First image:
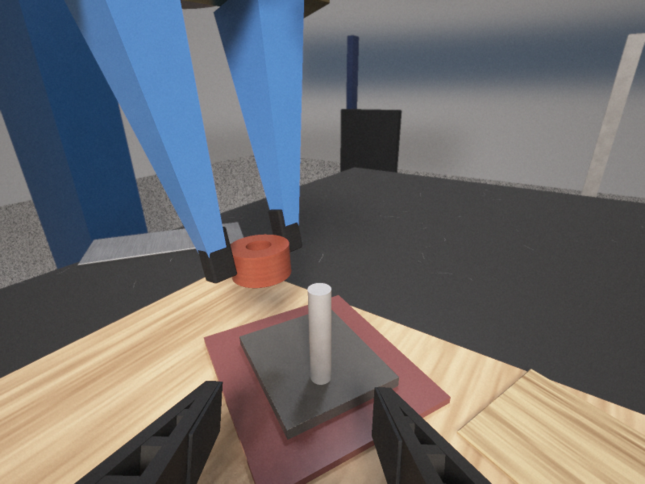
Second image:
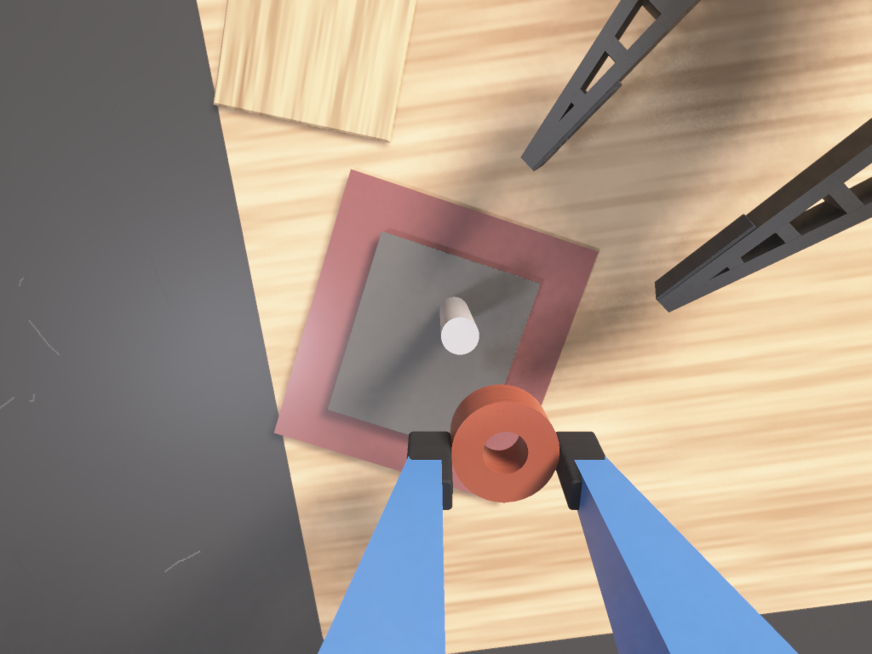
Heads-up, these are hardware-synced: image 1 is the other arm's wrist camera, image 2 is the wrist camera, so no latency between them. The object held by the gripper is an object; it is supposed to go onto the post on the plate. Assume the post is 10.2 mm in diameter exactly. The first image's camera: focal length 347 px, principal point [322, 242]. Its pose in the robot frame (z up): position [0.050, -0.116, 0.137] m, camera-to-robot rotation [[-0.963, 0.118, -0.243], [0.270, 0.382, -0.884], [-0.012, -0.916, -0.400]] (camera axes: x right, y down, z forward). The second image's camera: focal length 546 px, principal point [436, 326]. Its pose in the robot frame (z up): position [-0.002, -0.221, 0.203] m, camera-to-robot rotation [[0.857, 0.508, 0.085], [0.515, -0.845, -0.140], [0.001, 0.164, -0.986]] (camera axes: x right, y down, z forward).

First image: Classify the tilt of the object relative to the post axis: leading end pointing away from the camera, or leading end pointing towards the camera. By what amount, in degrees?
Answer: 2° towards
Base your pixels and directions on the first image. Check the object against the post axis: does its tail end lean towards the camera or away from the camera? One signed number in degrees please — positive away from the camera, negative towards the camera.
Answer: 2
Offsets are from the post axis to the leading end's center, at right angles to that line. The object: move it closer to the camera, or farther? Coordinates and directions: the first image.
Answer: Closer
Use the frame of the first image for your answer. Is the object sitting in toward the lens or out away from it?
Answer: out
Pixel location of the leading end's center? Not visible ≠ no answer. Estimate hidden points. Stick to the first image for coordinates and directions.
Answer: [261, 273]
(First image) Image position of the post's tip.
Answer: [319, 289]
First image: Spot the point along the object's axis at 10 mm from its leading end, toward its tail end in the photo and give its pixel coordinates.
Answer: [259, 253]
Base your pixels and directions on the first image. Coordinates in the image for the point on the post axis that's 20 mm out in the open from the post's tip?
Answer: [318, 246]
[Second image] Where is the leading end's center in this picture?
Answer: [499, 431]
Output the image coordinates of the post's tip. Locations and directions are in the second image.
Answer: [460, 336]
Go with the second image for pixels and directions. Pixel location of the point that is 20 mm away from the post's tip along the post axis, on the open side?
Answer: [463, 351]
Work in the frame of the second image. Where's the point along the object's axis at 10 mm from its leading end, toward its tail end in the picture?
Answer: [503, 446]
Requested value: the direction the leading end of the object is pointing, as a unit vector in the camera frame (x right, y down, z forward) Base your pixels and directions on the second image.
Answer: [0.00, -0.20, 0.98]
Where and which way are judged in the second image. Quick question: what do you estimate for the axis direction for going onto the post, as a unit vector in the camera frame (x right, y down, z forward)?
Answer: [0.00, -0.16, 0.99]
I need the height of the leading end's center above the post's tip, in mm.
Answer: 2
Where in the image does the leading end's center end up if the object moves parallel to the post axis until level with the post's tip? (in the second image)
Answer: [498, 428]
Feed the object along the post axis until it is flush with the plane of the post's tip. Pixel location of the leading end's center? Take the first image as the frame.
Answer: [262, 278]
